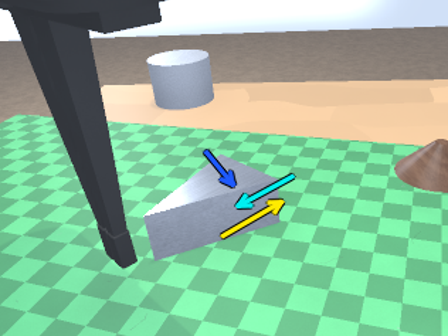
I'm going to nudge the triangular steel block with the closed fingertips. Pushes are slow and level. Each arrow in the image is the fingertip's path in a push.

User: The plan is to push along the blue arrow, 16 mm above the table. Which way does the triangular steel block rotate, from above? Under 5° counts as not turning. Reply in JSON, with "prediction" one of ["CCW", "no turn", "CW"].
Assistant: {"prediction": "CW"}
